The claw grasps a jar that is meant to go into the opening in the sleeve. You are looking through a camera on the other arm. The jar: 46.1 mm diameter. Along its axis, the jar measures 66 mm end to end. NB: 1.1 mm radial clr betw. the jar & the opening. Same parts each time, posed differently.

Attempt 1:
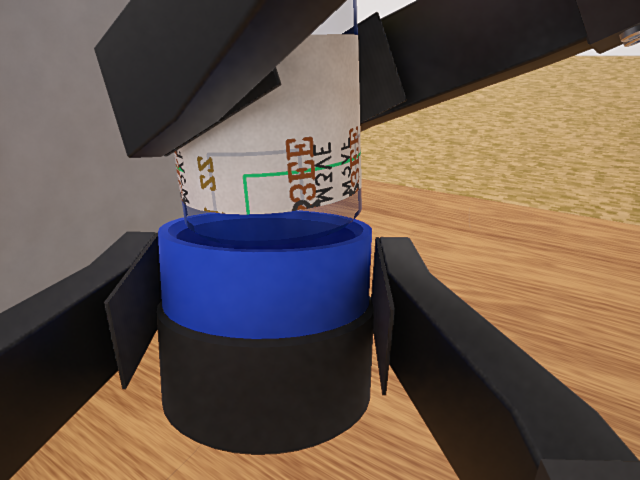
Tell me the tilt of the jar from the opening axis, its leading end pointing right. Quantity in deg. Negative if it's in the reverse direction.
4.7

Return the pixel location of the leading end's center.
[275, 217]

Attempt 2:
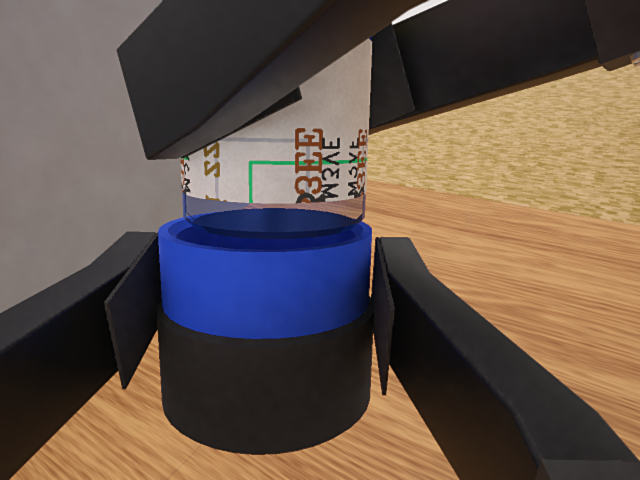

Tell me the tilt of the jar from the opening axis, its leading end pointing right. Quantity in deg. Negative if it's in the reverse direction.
0.0

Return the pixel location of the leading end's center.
[275, 221]
